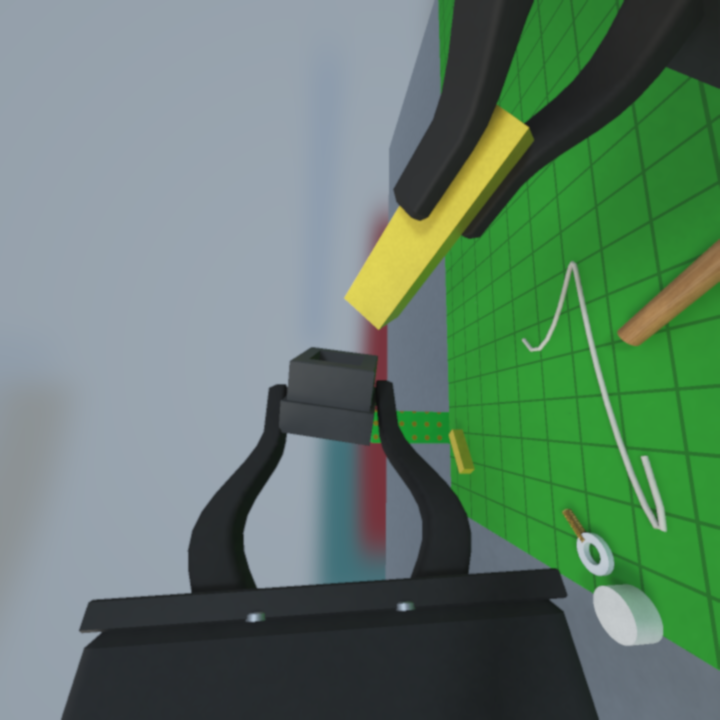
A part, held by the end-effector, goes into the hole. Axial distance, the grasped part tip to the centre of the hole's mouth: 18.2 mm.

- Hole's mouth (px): (338, 357)
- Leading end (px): (372, 308)
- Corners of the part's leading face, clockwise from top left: (343, 298), (366, 289), (398, 317), (378, 329)
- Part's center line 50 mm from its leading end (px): (473, 160)
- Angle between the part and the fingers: 0°
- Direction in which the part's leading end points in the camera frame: [-0.48, 0.64, 0.60]
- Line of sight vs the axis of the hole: 78°
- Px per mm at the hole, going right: 2.9
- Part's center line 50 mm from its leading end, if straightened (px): (392, 145)
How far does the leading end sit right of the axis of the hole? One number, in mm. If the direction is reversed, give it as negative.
+9.6
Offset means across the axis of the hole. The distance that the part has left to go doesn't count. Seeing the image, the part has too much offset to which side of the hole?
The right
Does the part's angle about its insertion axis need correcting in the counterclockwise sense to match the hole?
Yes.
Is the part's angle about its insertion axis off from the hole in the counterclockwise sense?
No.
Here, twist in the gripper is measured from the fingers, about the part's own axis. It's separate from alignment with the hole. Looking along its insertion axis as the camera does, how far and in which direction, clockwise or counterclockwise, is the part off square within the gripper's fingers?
It's 24° counterclockwise off square in the fingers.
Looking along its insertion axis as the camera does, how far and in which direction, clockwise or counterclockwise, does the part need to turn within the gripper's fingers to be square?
It needs to turn 24° clockwise in the fingers.
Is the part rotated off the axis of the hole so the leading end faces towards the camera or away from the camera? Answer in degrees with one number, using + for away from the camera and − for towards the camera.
+29
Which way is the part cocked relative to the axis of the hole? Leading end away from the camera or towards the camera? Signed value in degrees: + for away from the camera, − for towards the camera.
+29
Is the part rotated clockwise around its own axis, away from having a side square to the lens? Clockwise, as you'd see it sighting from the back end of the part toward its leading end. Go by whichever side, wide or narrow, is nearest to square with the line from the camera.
Yes
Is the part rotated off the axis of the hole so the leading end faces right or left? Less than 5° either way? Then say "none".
Left
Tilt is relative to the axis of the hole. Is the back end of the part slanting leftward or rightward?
It slants rightward.
